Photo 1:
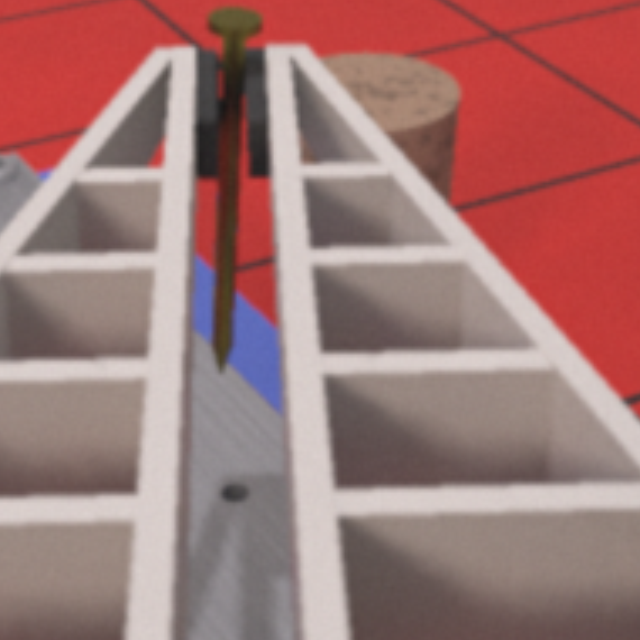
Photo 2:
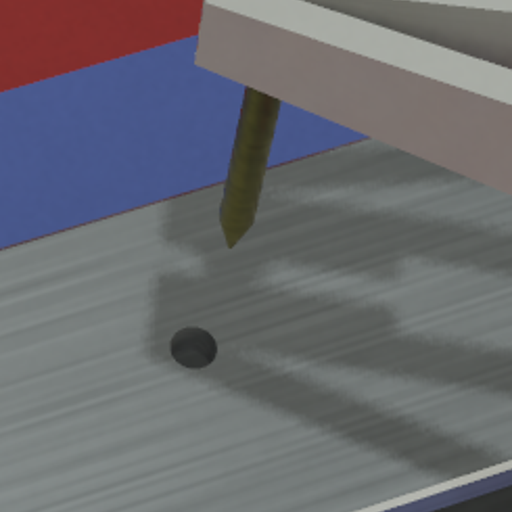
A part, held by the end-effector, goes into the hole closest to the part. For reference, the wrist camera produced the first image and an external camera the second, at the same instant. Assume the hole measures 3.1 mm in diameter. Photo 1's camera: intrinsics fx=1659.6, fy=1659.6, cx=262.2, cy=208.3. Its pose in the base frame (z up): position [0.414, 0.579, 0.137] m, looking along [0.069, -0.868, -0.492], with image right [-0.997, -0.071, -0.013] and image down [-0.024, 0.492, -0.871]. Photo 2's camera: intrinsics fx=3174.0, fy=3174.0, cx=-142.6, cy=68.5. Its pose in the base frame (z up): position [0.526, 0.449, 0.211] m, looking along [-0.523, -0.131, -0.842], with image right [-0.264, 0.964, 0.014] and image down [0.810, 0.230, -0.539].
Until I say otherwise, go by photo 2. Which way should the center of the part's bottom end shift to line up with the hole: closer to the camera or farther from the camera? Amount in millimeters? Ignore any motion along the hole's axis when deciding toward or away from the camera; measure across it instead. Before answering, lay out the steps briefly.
Photo 2: bottom at [230, 246], hole at [193, 347]
Photo 1: bottom at [221, 373], hole at [235, 493]
Let g be the gap along the axis, d the offset away from photo 2's camera, and s the offset to the right in photo 2
s ≈ 0.8 mm
In photo 2 it looks 6.4 mm out along the axis: 0.48 g + 0.88 d = 6.4
In photo 1 it looks 11.5 mm out along the axis: 0.78 g - 0.06 d - 0.63 s = 11.5
Solving: g = 15.3 mm, d = -1.1 mm
=> Farther, 1.1 mm

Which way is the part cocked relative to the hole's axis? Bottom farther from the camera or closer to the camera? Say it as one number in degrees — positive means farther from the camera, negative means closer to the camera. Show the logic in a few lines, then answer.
If it were straight, the part would be seen about 30° from end-on
It's seen about 34° from end-on
Its upper end leans 34 - 30 = 4° farther from the camera, so its bottom points closer to the camera
=> -4

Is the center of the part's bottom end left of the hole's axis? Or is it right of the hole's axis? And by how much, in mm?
Right, 0.8 mm
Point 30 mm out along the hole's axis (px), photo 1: [228, 238]
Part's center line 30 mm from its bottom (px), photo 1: [232, 92]
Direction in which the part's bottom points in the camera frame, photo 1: [-0.05, 0.87, 0.49]
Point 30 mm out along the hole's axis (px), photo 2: [248, 100]
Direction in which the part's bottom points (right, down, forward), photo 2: [-0.02, 0.59, 0.81]
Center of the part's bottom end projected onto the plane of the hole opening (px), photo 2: [203, 363]
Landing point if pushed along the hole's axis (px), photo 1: [224, 498]
